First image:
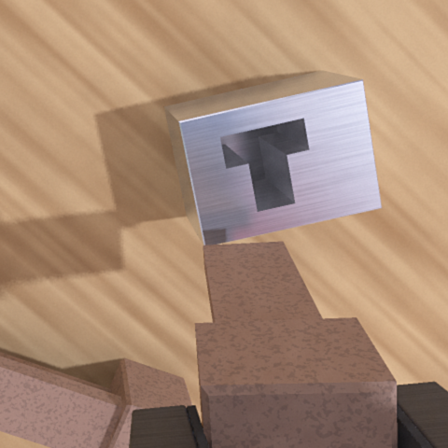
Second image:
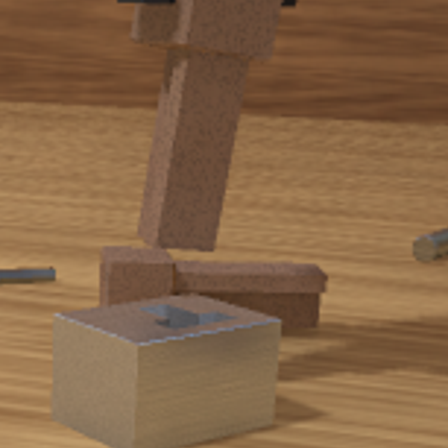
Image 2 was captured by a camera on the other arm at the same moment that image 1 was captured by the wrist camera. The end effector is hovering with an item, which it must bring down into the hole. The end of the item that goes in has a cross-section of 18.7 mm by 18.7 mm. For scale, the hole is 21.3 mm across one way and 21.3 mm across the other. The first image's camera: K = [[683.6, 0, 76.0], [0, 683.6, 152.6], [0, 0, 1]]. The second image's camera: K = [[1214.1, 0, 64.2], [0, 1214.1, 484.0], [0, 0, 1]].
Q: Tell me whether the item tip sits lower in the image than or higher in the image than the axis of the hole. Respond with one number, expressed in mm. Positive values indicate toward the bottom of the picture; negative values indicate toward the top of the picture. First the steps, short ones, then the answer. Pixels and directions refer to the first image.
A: Tip at (244, 280), hole at (269, 168)
Gap along the axis ≈ 13.1 mm
Pushed straight in, it lands at (232, 260)
Its miss has a component of 92.9 px toward the bottom of the picture
Scale that way ≈ 3.76 px/mm
Offset = 92.9 / 3.76 = 24.7 mm
So: +24.7
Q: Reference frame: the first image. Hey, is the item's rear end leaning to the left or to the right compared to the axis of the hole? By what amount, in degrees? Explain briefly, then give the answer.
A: Tip at (244, 280)
50 mm back along its center line: (277, 392)
If it were straight, that would be at (318, 393)
The difference has a component of 39.8 px to the left
At about 5.89 px/mm, that's 39.8 / 5.89 = 6.8 mm
Its rear end leans asin(6.8 / 50) = 8° that way, so its tip points to the right
So: Left, 8 deg
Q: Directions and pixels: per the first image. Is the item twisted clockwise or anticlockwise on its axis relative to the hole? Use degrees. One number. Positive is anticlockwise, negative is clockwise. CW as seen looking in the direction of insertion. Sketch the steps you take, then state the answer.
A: Across its tip, its midline runs from (205, 281) to (284, 278)
Matched to the hole, that would run from (205, 286) to (284, 273)
So it's rolled about 7° clockwise
So: -7
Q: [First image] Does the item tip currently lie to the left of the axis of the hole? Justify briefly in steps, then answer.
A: Tip at (244, 280), hole at (269, 168)
Gap along the axis ≈ 13.1 mm
Pushed straight in, it lands at (232, 260)
Its miss has a component of 32.3 px to the left
Scale that way ≈ 3.9 px/mm
Offset = 32.3 / 3.9 = 8.3 mm
So: Yes
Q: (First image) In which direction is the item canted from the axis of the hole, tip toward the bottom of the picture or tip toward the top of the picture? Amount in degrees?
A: 0 deg
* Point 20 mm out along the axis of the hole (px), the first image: (294, 187)
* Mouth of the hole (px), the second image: (178, 314)
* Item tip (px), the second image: (165, 243)
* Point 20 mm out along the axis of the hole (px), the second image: (183, 235)
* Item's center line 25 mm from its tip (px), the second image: (182, 147)
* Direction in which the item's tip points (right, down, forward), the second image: [-0.15, 0.94, 0.31]
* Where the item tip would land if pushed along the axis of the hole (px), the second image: (163, 291)
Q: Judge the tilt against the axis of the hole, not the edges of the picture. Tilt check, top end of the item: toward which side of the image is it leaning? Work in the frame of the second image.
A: Right
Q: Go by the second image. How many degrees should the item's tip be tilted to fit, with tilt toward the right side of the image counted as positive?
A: 7°
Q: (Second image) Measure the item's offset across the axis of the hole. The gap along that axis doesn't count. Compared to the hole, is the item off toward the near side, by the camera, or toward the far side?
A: Toward the far side, 25.7 mm.
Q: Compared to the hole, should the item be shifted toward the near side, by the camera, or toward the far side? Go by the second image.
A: Toward the near side, 25.7 mm.
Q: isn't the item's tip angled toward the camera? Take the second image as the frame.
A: yes
